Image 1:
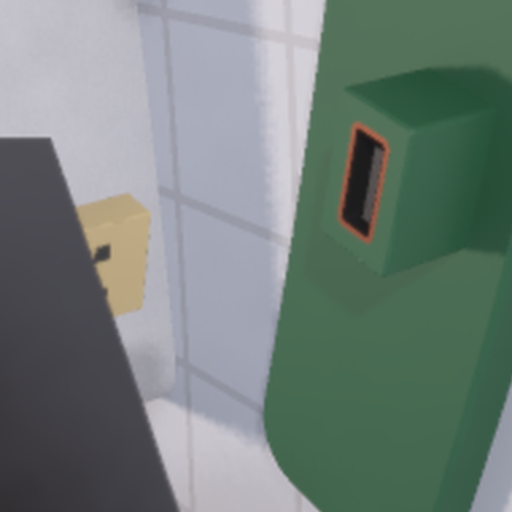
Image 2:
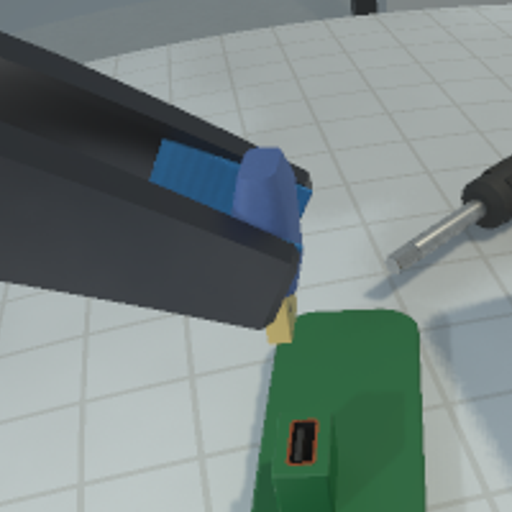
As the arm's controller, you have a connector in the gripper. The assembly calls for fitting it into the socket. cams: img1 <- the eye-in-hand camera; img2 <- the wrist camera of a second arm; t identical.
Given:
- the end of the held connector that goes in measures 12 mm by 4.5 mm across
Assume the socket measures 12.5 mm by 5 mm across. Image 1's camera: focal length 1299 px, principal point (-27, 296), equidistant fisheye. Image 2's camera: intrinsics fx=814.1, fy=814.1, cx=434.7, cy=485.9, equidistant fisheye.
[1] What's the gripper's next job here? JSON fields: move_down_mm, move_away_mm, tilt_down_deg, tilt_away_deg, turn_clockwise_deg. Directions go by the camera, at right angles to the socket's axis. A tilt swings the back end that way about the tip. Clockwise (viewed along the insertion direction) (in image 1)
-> {"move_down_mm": -0.1, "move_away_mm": 0.0, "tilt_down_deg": 0, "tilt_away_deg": 0, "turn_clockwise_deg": 0}
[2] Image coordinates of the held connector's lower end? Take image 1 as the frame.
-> (136, 250)
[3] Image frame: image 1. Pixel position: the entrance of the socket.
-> (362, 183)
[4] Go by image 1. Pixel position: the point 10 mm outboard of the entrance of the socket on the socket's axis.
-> (297, 202)
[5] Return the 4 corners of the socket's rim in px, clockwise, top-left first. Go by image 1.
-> (356, 126), (385, 145), (368, 239), (341, 218)
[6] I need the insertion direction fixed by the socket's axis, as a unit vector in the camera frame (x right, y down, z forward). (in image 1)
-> [0.89, -0.26, 0.37]
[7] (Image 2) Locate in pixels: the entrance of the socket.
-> (302, 441)
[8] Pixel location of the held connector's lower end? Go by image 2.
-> (283, 324)
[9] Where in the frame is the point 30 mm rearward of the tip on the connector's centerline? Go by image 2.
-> (263, 185)
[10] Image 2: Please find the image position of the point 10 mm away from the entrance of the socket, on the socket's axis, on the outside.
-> (297, 408)
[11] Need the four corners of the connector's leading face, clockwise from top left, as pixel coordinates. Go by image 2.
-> (275, 307), (297, 305), (292, 344), (268, 345)
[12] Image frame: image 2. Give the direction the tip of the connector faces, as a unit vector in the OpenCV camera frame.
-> [0.00, 0.66, 0.75]
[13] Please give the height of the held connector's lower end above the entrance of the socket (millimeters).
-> 32 mm
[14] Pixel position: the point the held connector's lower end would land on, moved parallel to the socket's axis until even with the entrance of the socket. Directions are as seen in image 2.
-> (302, 441)
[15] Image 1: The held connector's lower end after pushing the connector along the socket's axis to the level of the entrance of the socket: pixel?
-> (363, 184)
